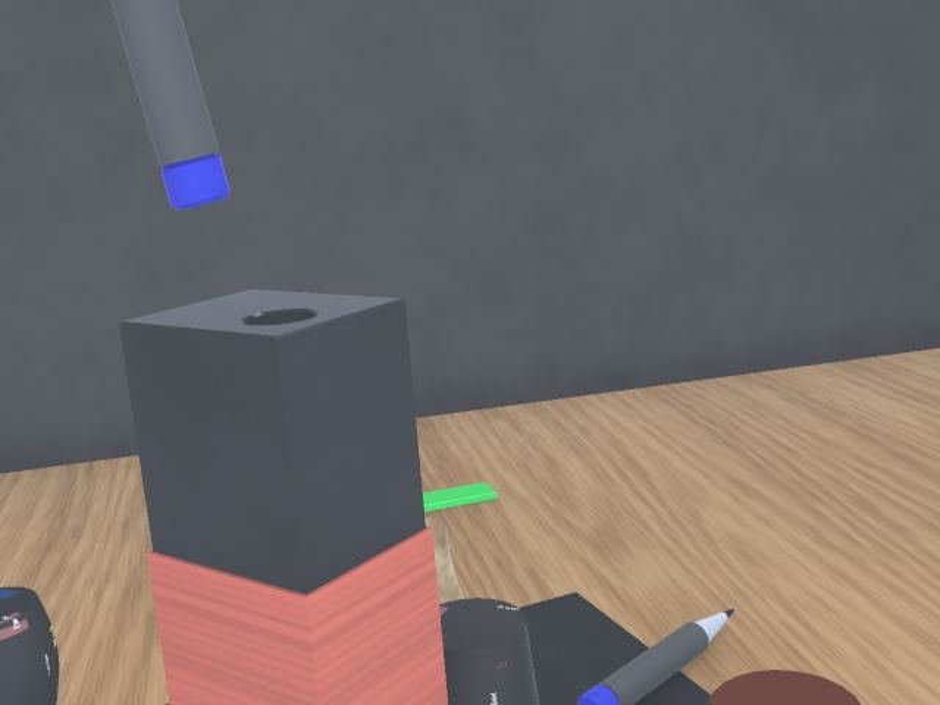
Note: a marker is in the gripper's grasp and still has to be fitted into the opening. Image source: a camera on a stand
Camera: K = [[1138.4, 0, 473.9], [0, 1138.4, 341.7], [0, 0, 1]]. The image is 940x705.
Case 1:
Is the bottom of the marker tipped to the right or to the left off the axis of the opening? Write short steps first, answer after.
Bottom at (202, 203)
30 mm back along its center line: (161, 61)
If it were straight, that would be at (183, 58)
The difference has a component of 22.3 px to the left
At about 4.96 px/mm, that's 22.3 / 4.96 = 4.5 mm
Its top leans asin(4.5 / 30) = 9° that way, so its bottom points to the right
Final answer: Right
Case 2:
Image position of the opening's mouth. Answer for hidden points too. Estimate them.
(280, 316)
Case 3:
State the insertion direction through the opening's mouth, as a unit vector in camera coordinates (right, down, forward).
[0.08, 0.97, 0.22]
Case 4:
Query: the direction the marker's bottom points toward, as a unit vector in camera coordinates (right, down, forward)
[0.23, 0.95, 0.22]
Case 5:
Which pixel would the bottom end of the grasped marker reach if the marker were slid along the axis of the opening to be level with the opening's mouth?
(217, 325)
